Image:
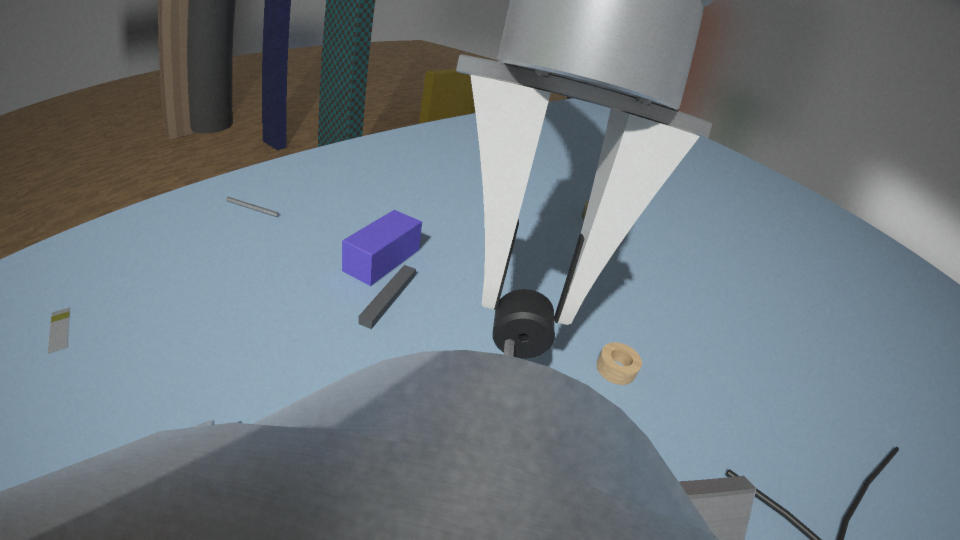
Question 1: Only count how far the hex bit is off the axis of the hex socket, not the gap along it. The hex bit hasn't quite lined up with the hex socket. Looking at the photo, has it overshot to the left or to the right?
It has overshot to the left.
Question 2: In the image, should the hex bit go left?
No
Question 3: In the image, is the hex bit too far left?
Yes
